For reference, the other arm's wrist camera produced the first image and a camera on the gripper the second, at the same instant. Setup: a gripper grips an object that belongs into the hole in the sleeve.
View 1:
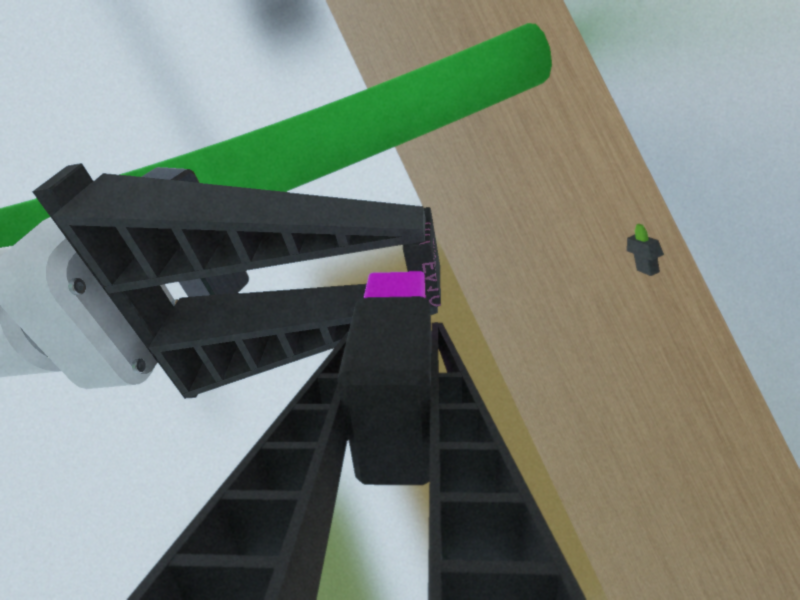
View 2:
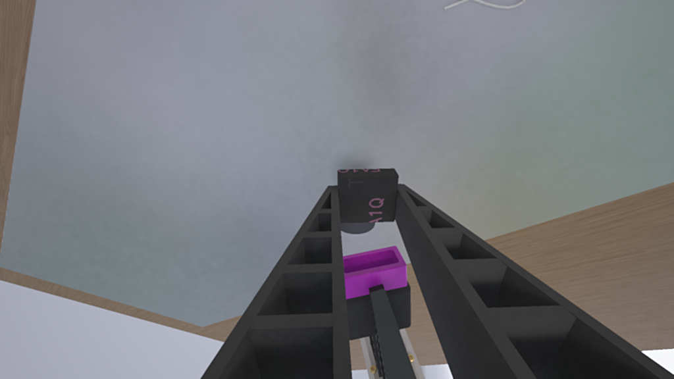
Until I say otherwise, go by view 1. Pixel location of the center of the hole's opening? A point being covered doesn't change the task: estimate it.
(399, 319)

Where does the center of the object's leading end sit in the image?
(422, 278)

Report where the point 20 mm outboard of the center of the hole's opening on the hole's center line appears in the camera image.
(403, 279)

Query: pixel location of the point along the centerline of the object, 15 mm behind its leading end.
(423, 249)

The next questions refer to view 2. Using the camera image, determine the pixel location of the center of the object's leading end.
(365, 217)

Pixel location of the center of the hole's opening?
(369, 261)

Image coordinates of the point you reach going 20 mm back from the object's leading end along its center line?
(367, 173)

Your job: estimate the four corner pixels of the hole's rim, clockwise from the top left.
(340, 259), (392, 249), (399, 262), (344, 273)

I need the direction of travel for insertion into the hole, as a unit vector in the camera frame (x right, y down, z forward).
[0.13, 0.88, 0.45]

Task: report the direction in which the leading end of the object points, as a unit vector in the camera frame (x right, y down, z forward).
[0.02, 0.90, 0.44]

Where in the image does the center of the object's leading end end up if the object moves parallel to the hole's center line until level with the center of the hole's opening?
(369, 252)

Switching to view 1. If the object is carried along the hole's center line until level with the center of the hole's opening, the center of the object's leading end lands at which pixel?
(421, 315)

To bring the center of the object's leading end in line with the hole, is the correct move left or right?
left

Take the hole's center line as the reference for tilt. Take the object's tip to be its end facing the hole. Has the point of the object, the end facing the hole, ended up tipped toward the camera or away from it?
Away from it

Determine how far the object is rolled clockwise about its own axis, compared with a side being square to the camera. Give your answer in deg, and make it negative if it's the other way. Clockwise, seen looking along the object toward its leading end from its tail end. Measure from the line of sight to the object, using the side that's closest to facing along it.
10

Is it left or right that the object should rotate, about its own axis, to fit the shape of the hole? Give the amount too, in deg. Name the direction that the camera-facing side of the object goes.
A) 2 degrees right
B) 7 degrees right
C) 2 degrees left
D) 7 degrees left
B

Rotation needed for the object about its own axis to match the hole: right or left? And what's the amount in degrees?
right, 7 degrees

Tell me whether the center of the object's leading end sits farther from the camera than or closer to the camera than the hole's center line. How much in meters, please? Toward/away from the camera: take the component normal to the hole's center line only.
closer, 0.002 m

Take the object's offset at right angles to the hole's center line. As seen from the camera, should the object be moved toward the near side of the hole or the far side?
far
